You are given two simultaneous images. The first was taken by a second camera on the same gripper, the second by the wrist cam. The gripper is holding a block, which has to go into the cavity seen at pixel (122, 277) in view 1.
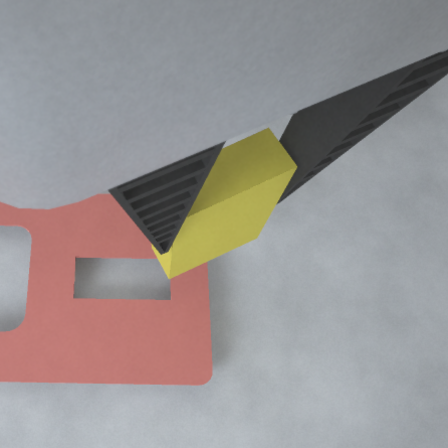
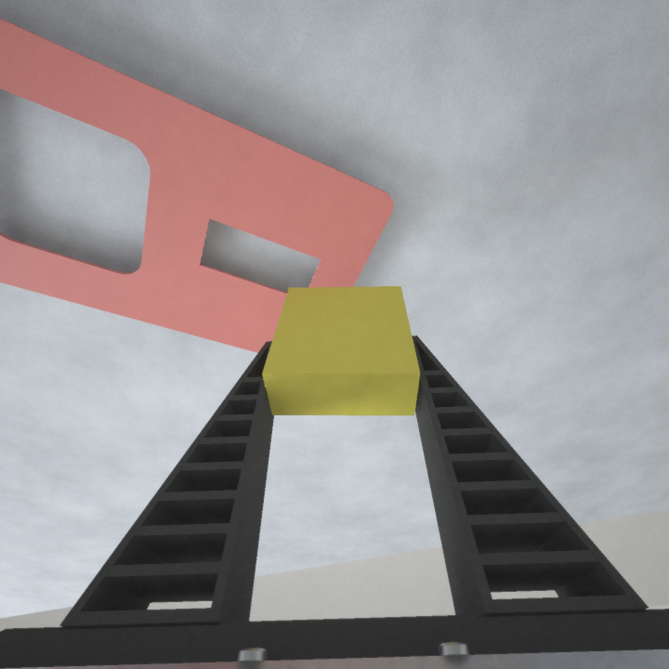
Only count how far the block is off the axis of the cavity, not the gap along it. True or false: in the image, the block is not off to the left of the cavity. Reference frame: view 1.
True
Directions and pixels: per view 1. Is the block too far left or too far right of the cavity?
right
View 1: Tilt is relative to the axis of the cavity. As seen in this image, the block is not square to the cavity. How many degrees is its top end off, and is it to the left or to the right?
5.1 degrees, to the left
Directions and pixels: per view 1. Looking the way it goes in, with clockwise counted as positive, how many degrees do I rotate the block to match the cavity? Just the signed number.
+25.6
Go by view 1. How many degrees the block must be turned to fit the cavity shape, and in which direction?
25.6° clockwise
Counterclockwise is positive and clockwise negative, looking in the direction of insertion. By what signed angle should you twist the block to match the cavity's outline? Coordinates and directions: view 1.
-25.6°
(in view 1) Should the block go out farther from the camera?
No
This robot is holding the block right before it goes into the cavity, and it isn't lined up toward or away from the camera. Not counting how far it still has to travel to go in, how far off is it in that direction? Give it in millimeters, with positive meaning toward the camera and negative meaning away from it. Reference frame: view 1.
-19 mm
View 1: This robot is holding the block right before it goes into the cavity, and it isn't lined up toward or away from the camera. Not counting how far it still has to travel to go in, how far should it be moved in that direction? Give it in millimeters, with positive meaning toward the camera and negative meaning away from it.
+19 mm
